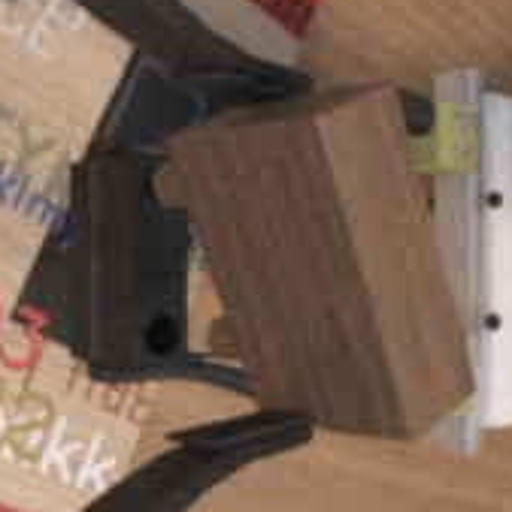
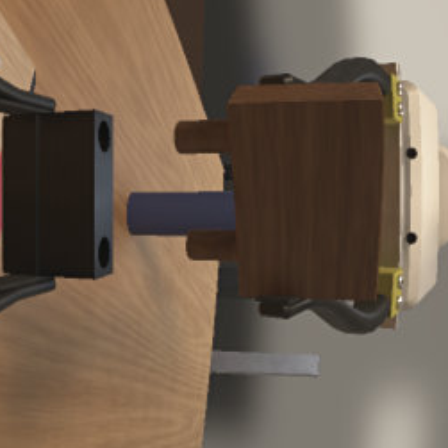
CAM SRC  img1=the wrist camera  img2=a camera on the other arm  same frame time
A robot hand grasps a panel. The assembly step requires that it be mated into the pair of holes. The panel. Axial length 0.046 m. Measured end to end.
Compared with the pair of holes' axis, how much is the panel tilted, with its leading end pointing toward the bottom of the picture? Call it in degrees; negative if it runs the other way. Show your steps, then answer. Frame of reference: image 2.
Leading end at (183, 193)
30 mm back along its center line: (310, 193)
If it were straight, that would be at (310, 192)
The difference has a component of 0.3 px toward the bottom of the picture
At about 4.42 px/mm, that's 0.3 / 4.42 = 0.1 mm
Its rear end leans asin(0.1 / 30) = 0° that way
So: 0
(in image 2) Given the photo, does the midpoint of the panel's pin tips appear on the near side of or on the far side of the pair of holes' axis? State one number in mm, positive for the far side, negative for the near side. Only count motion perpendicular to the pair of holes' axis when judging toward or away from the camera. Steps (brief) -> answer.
Image 2: leading end at (183, 193), pair of holes at (104, 194)
Image 1: leading end at (196, 263), pair of holes at (162, 260)
Let g be the gap along the axis, d the offset away from image 2's camera, and s the offset downward in image 2
s ≈ -0.4 mm
In image 2 it looks 18.9 mm out along the axis: 0.93 g + 0.37 d = 18.9
In image 1 it looks 5.6 mm out along the axis: 0.57 g - 0.82 d - 0.01 s = 5.6
Solving: g = 18.0 mm, d = 5.7 mm
So: 5.7
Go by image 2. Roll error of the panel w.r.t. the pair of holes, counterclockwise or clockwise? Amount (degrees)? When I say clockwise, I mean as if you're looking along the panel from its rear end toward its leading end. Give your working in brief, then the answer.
Across its leading end, its midline runs from (175, 122) to (190, 257)
Matched to the pair of holes, that would run from (183, 119) to (183, 266)
So it's rolled about 24° counterclockwise
So: counterclockwise, 24°
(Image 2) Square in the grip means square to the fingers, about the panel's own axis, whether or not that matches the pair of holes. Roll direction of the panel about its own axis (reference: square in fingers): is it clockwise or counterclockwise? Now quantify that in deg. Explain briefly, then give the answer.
Across its leading end, its midline runs from (175, 122) to (190, 257)
Square in the fingers, that would run from (183, 119) to (183, 266)
So it's rolled about 24° counterclockwise
So: counterclockwise, 24°
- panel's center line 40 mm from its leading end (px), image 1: (371, 264)
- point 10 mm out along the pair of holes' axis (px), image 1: (194, 260)
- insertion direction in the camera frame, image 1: [-0.70, -0.03, 0.71]
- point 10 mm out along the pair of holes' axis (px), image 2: (144, 194)
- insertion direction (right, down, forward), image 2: [-0.91, 0.00, 0.41]
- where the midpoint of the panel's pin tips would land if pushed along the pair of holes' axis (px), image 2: (112, 193)
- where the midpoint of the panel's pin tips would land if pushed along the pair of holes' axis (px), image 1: (136, 262)
